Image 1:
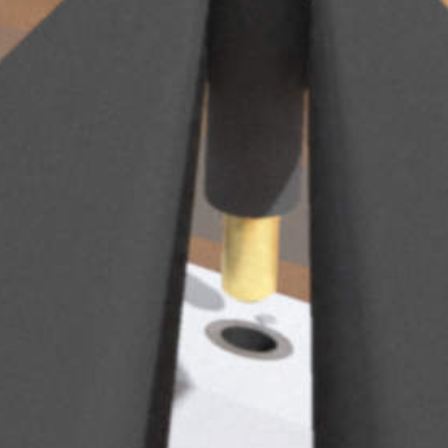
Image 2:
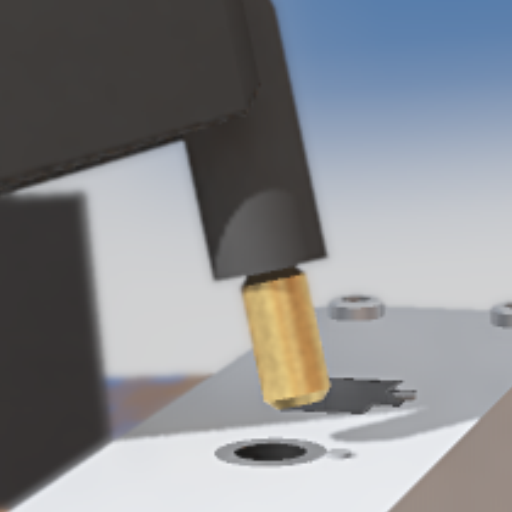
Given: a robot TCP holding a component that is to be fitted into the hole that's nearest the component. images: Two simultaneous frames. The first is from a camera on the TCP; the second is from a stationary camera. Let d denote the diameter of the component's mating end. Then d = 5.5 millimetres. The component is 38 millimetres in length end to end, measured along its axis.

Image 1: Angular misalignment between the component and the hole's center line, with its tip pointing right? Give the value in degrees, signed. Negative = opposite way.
8.6
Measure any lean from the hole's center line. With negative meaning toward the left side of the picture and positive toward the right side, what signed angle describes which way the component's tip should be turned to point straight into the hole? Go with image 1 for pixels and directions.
-8.6°
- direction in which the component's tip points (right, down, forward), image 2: [0.21, 0.98, 0.06]
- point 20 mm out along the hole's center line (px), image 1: (291, 146)
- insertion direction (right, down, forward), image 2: [0.01, 0.98, 0.21]
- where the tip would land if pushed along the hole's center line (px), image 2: (300, 449)
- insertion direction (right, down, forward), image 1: [-0.20, 0.97, 0.12]
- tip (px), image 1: (248, 292)
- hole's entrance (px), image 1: (248, 339)
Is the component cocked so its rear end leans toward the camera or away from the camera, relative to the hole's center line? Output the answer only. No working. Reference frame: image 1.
toward
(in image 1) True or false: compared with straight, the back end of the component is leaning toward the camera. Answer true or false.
true
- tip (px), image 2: (299, 404)
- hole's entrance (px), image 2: (270, 452)
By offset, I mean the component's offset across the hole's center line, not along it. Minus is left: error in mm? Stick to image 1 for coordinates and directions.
-1 mm
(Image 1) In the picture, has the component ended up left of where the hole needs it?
Yes
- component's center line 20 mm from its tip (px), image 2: (247, 159)
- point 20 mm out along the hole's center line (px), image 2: (264, 206)
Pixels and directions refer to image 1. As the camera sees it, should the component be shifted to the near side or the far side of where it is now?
the near side
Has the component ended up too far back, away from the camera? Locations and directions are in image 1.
Yes
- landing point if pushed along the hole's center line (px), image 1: (240, 327)
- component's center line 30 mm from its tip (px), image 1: (259, 14)
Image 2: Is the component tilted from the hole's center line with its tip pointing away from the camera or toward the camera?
toward
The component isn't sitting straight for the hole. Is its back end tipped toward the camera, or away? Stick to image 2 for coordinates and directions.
Away
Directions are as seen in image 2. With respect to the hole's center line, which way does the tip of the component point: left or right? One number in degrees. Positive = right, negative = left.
10.7
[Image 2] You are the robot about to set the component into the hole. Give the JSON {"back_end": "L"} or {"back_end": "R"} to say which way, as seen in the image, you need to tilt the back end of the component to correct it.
{"back_end": "R"}
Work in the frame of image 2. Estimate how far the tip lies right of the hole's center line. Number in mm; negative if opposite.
2
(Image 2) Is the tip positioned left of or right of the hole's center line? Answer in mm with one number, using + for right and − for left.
2
